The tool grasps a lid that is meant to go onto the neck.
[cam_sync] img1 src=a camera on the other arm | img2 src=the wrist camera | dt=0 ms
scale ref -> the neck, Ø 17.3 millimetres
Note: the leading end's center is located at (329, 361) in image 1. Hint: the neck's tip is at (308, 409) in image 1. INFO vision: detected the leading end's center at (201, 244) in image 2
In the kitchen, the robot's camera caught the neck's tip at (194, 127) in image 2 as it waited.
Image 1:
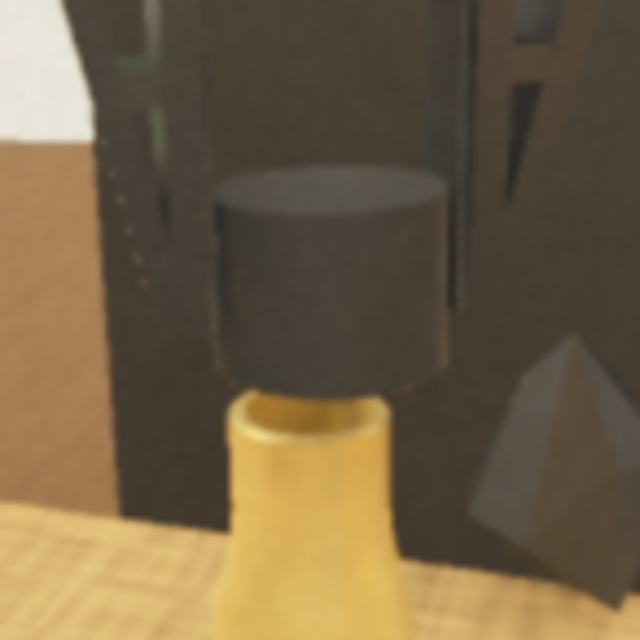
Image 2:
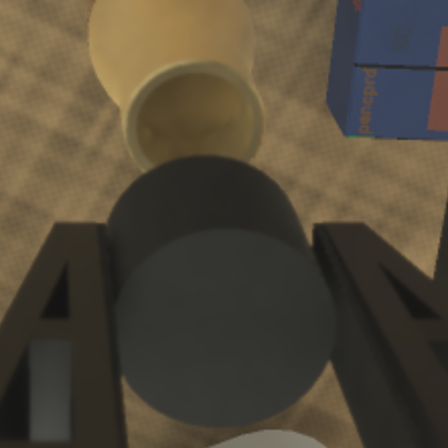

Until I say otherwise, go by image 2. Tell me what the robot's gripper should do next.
Shift the lid 2.6 mm right and 10.1 mm towards the camera. Then push it straight on.
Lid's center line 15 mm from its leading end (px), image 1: (326, 214)
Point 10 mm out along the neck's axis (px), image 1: (307, 323)
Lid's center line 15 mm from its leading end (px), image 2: (219, 317)
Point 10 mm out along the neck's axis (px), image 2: (205, 165)
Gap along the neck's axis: 9.5 mm
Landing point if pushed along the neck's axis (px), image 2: (192, 204)
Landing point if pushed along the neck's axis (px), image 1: (330, 448)
